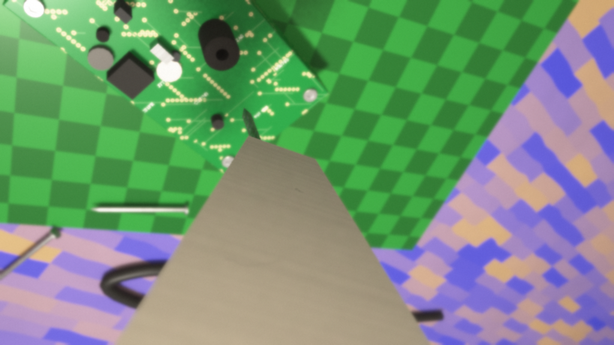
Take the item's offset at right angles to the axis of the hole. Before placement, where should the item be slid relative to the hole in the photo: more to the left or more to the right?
It should be slid more to the left.
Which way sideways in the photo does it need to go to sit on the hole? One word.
left
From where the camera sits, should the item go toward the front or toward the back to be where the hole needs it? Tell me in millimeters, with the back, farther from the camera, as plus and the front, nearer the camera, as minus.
+0.8 mm
